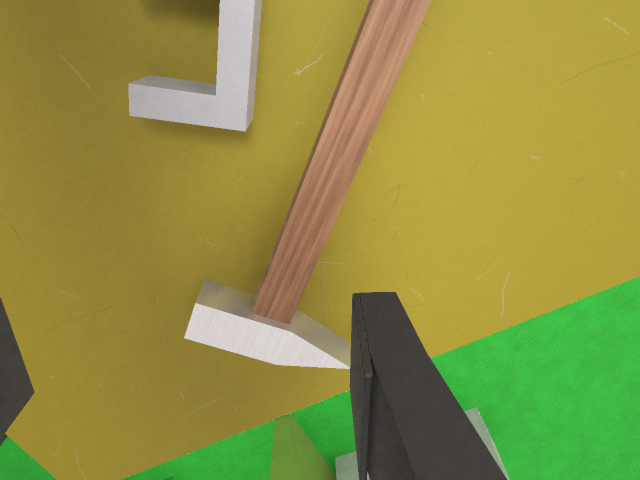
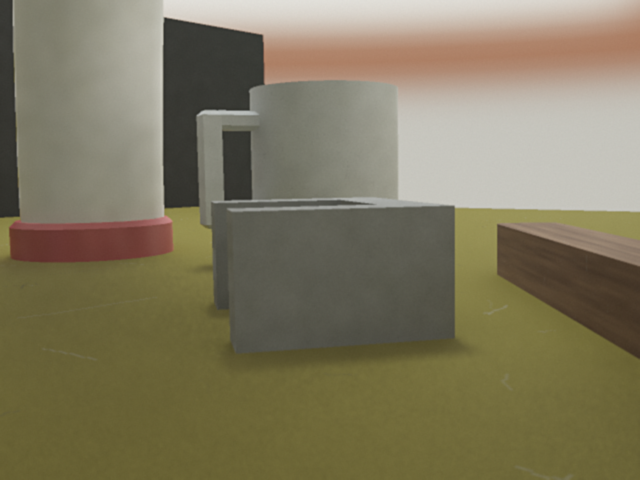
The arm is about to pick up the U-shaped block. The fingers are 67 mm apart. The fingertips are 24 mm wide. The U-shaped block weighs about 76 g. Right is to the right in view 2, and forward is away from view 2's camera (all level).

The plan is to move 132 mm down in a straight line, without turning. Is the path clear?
Yes.
